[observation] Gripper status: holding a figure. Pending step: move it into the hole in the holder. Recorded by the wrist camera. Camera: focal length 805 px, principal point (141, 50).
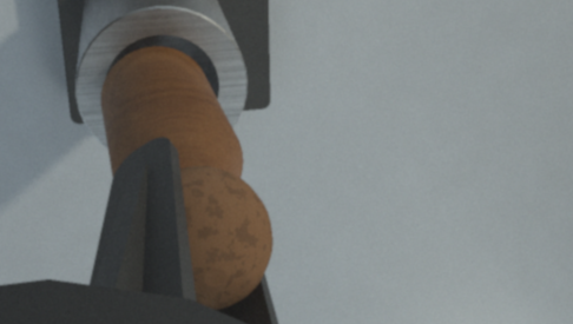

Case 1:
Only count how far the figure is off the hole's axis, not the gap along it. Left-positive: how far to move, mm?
-1.7 mm
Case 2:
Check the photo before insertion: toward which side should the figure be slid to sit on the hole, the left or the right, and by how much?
The right, 1.7 mm
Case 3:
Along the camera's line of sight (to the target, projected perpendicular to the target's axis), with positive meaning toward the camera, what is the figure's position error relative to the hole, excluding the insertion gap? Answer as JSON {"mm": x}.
{"mm": -1.1}
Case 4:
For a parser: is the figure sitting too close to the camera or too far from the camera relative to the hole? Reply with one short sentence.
It is too far from the camera.
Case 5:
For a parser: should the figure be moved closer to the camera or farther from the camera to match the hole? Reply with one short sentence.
It should be moved closer to the camera.
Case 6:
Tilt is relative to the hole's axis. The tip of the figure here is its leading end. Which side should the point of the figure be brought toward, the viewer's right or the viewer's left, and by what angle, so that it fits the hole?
The viewer's right, 4°
